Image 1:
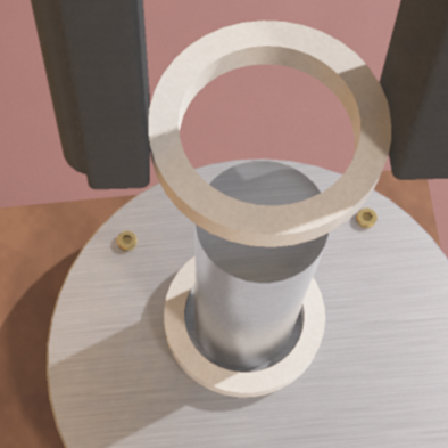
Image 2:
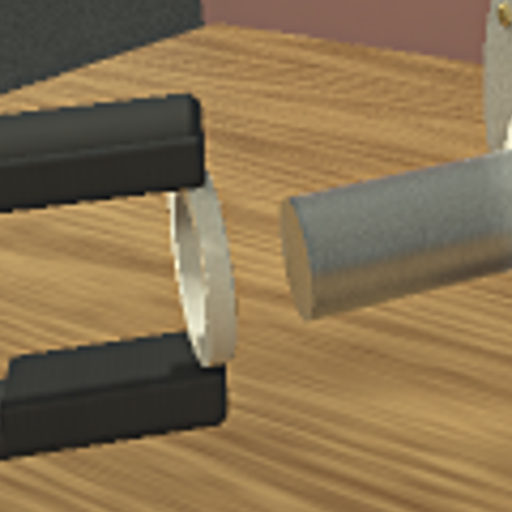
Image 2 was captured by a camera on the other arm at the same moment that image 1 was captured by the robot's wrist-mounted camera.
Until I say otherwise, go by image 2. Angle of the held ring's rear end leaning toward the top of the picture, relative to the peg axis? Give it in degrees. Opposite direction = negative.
+0.7

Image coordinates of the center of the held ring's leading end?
(214, 260)

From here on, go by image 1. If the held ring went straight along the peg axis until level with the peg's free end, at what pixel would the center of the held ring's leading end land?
(259, 180)

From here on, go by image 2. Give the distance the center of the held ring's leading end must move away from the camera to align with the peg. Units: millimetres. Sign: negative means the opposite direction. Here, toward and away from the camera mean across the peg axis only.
-7

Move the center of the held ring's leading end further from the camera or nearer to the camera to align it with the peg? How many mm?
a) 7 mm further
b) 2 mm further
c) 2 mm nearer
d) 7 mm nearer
d

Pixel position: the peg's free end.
(295, 260)

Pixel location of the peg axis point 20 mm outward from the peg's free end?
(181, 286)

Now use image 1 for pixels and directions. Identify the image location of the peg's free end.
(262, 220)

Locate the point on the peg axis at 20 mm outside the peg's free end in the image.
(274, 158)

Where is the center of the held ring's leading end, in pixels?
(266, 139)

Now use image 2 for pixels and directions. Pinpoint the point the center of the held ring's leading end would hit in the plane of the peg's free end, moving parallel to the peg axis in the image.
(285, 244)

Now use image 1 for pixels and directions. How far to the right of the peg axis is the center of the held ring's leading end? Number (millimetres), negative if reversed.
-2

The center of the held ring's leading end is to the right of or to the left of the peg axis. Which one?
Left
